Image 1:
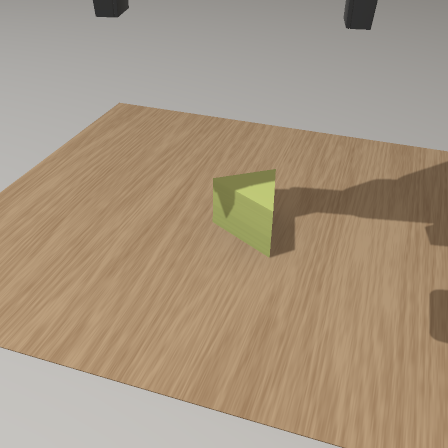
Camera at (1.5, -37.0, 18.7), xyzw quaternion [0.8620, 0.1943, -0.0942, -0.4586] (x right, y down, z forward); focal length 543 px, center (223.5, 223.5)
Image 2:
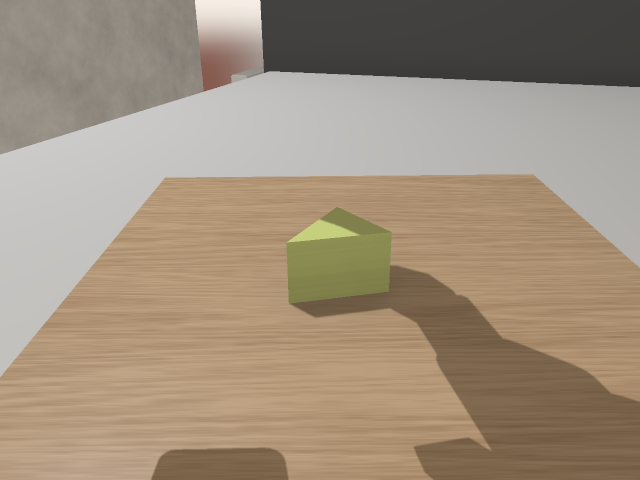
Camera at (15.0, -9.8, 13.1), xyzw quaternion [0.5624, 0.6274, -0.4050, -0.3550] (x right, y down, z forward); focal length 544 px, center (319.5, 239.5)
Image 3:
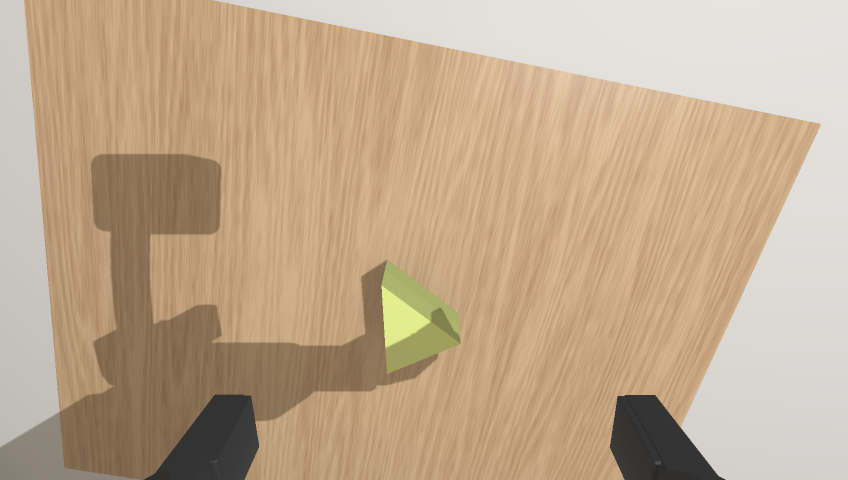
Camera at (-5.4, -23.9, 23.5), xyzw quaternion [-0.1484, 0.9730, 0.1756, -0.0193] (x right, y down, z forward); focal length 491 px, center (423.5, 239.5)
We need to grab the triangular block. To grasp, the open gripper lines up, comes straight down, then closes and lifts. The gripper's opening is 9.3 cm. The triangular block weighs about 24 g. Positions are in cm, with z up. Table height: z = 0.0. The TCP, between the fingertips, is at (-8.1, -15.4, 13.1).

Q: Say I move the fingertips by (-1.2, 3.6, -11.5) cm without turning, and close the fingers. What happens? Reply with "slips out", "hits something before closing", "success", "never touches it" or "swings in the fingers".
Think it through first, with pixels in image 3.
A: Open fingertips: (342, 325) and (526, 324)
Their height above the table: 1.6 cm
Way in: clear.
The fingers overlap it by 1.5 cm from their tips.
Width at the pads: 3.5 cm
Once gripped, the pads press on it head-on.
Weight: about 24 g
Center of mass: (411, 319), 0.6 cm horizontally from the middle of where it's gripped
The pads can hold that.
Answer: success

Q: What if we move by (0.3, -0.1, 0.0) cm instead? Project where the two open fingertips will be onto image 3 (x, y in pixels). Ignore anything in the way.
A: (244, 414) and (603, 414)

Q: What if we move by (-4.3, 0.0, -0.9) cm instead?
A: (413, 436) and (740, 436)

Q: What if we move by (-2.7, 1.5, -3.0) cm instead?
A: (356, 412) and (637, 412)

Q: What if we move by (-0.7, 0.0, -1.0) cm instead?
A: (292, 402) and (624, 402)
